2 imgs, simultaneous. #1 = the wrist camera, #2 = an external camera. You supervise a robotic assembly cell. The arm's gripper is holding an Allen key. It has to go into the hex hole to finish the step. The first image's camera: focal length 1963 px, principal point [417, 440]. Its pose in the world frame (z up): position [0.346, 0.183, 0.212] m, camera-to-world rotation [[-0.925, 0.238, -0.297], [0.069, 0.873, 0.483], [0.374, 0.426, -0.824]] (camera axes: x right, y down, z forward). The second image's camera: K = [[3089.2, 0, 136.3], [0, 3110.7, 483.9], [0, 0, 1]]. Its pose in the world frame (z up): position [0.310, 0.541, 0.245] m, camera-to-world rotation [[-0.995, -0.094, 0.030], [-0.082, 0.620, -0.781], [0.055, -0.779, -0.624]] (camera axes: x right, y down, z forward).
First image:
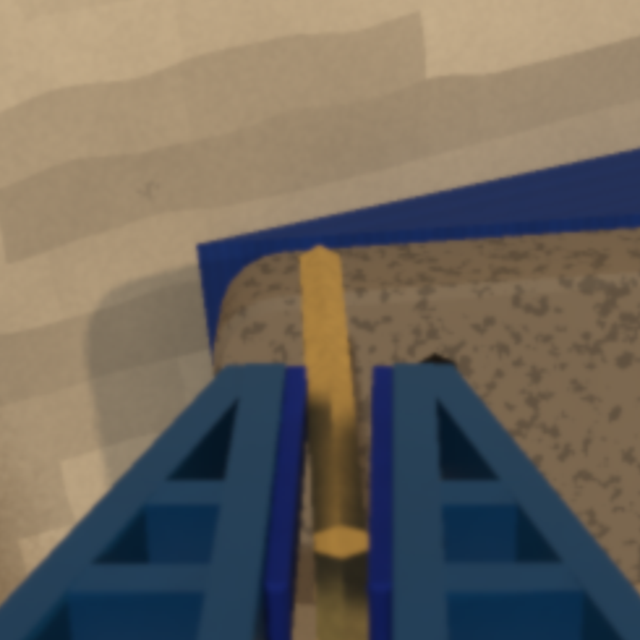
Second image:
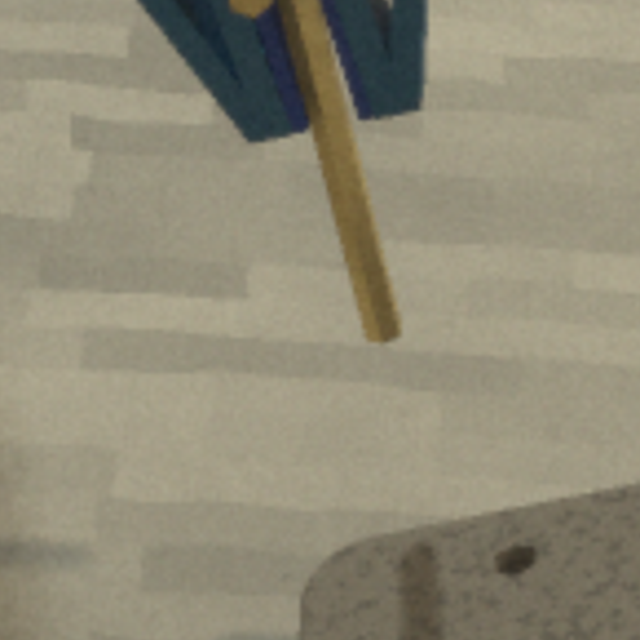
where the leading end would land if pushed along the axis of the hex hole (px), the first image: [325, 197]
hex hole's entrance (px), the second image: [515, 560]
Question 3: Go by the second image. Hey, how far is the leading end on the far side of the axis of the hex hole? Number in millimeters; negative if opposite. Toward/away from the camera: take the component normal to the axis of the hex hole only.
+23.2
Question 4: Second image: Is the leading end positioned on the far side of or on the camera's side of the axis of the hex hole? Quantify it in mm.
far side, 23.2 mm
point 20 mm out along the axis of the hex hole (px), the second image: [468, 416]
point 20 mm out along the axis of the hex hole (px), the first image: [439, 464]
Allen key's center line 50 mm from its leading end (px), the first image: [339, 534]
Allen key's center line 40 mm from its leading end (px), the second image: [305, 24]
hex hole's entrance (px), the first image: [435, 374]
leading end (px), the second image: [384, 334]
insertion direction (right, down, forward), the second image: [0.31, 0.76, 0.57]
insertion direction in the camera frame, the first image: [-0.01, -0.48, 0.88]
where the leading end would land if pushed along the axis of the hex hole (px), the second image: [425, 455]
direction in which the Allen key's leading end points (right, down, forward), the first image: [-0.07, -0.48, 0.87]
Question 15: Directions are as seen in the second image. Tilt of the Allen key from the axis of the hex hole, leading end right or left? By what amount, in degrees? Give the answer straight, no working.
left, 3°
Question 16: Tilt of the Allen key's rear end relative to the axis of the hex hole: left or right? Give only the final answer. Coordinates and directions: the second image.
right
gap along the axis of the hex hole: 17.6 mm
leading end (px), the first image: [319, 265]
